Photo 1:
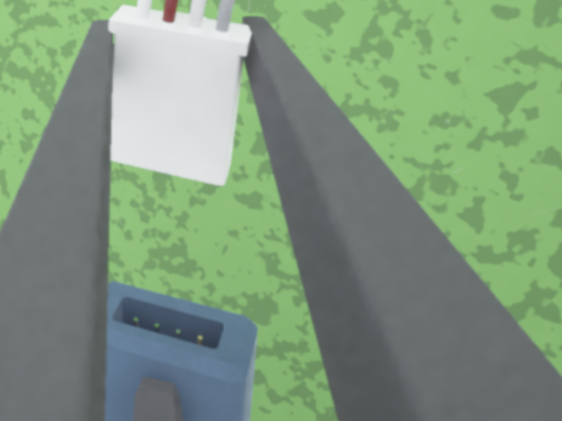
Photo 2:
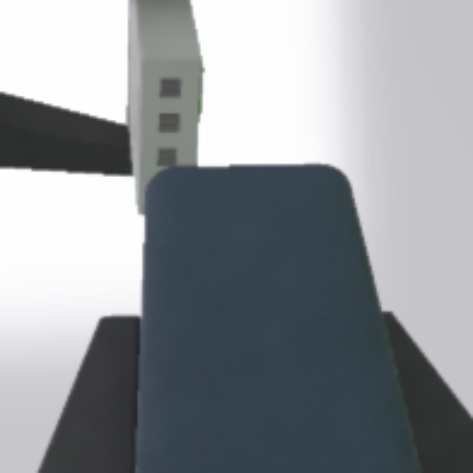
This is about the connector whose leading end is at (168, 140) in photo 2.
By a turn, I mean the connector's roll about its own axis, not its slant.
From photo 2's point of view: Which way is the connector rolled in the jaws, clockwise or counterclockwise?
counterclockwise
